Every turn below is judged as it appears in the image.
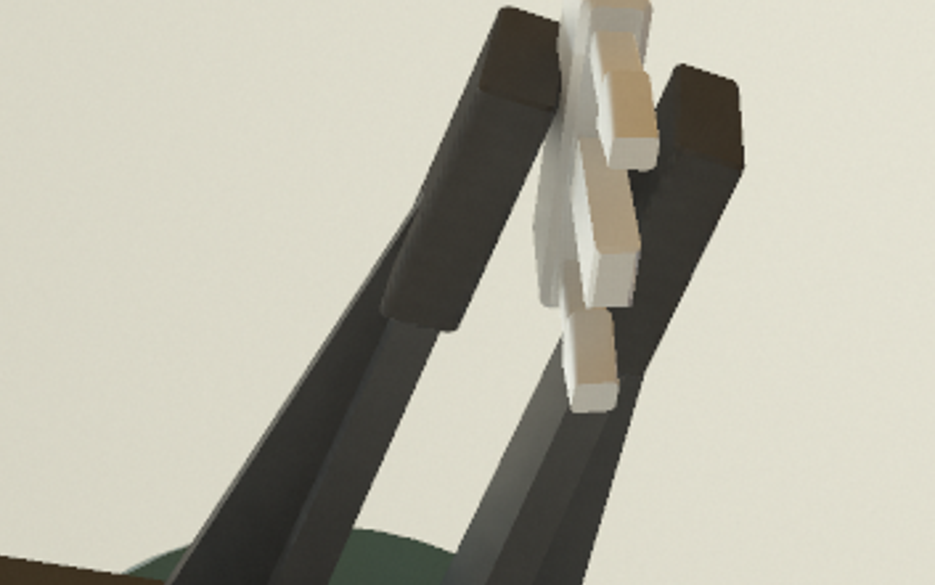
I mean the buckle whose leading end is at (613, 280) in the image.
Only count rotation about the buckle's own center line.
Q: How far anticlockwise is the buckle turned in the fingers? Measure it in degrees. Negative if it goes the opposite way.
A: 14.3

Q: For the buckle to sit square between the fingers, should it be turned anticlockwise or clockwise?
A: clockwise
